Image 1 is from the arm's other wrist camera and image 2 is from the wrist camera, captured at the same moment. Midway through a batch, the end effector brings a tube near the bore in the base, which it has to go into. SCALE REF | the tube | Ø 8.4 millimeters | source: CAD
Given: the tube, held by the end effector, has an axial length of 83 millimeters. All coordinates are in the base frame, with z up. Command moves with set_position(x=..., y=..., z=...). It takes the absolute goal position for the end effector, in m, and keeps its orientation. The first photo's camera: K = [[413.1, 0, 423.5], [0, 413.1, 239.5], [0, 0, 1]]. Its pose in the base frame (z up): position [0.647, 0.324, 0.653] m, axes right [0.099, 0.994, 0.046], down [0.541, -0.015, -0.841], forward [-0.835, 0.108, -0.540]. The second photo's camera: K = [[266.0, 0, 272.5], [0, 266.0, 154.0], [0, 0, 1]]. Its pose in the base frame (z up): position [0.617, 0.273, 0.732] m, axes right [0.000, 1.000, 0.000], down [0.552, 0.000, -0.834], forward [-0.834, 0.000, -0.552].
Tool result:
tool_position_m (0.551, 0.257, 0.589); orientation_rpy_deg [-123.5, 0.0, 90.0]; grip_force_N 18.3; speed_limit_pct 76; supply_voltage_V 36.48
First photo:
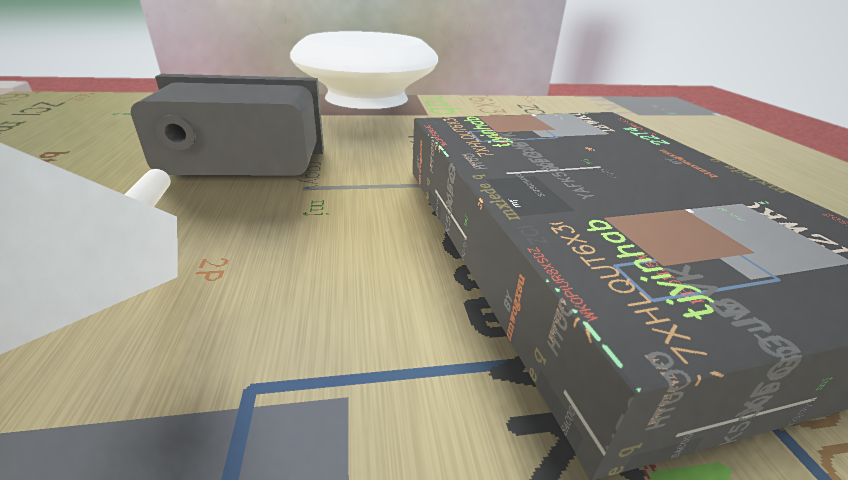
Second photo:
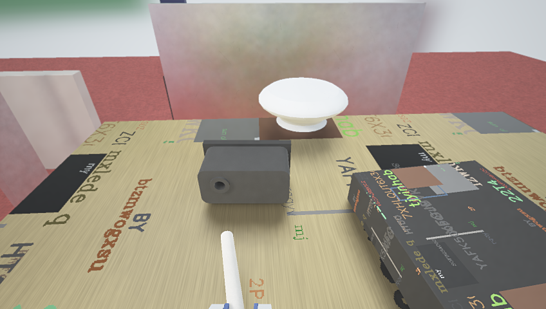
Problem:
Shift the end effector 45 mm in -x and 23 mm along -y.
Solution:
set_position(x=0.506, y=0.234, z=0.589)

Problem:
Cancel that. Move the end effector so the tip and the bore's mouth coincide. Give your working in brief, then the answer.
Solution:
Now at (0.551, 0.257, 0.589)
Move by (-0.053, -0.014, 0.000)
x: 0.551 - 0.053 = 0.498
y: 0.257 - 0.014 = 0.243
z: 0.589 + 0.000 = 0.589
So: set_position(x=0.498, y=0.243, z=0.589)
